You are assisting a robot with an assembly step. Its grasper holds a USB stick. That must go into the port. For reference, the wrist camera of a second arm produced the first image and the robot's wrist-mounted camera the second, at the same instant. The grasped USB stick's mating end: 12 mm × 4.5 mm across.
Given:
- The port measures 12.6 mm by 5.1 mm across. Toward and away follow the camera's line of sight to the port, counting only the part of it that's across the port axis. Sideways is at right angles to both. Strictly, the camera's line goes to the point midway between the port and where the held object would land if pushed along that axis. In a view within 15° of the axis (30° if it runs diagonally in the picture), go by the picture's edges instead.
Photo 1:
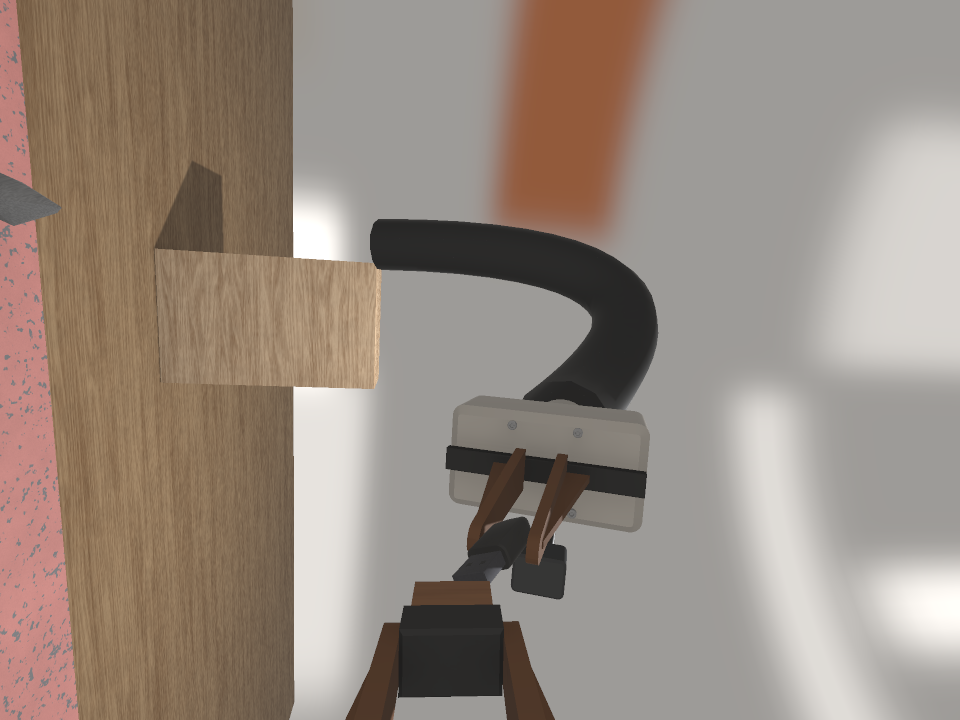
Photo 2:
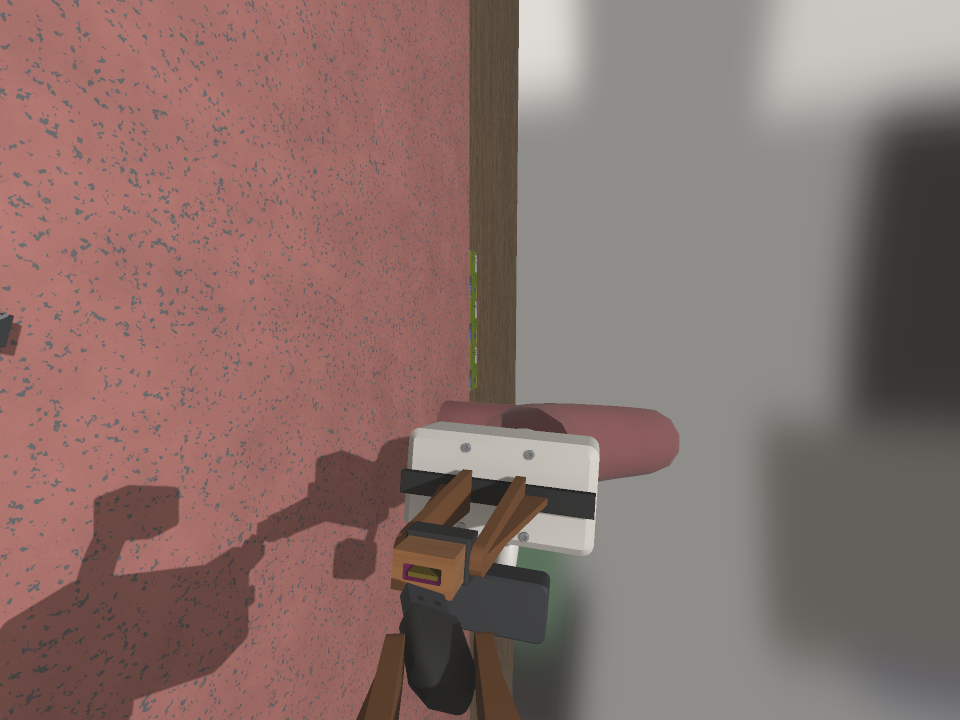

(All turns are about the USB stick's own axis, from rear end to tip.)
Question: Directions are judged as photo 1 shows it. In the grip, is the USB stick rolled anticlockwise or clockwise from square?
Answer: Anticlockwise
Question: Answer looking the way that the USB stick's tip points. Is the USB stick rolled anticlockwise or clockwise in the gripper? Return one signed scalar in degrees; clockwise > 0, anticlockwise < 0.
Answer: +27
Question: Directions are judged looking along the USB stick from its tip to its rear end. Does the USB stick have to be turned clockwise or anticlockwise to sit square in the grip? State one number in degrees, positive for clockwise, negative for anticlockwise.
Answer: +27
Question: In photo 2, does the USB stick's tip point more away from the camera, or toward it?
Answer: Away
